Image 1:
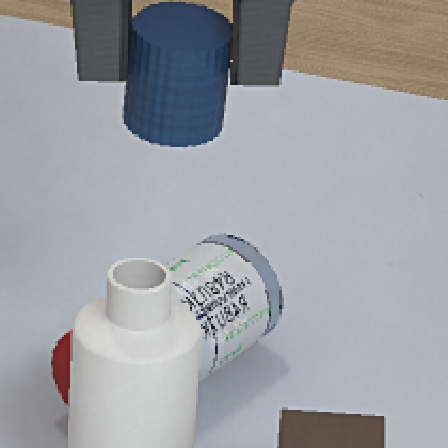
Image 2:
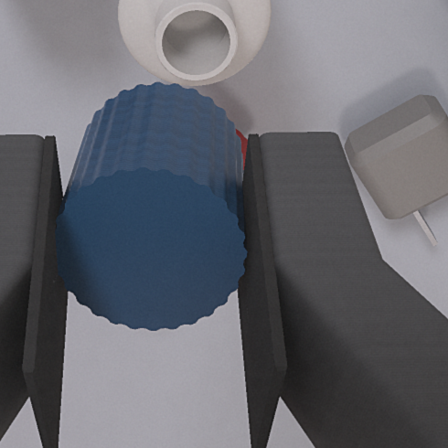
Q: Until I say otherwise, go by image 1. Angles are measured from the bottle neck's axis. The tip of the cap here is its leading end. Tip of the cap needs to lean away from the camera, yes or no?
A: No
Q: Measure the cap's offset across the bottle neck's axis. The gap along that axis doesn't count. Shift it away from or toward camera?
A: Toward
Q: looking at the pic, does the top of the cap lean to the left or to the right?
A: right
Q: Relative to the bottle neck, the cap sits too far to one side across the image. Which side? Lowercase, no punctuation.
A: right
